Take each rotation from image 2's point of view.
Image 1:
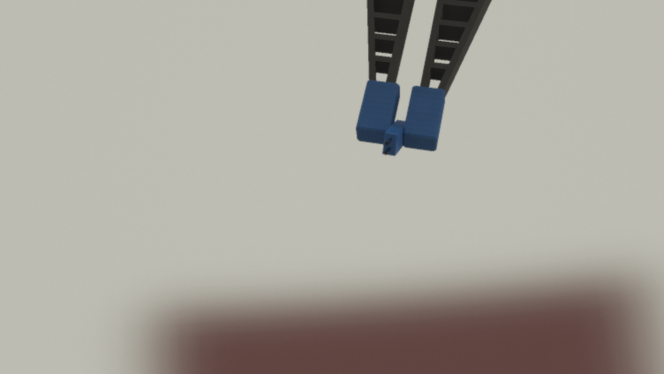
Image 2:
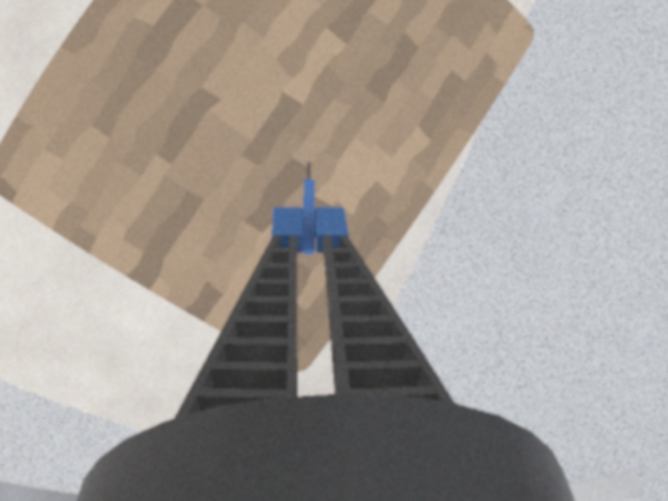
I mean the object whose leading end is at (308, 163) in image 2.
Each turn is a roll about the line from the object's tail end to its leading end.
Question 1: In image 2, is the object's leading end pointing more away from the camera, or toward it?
Away

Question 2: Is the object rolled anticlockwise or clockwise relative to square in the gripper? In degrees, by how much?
Anticlockwise, 1°
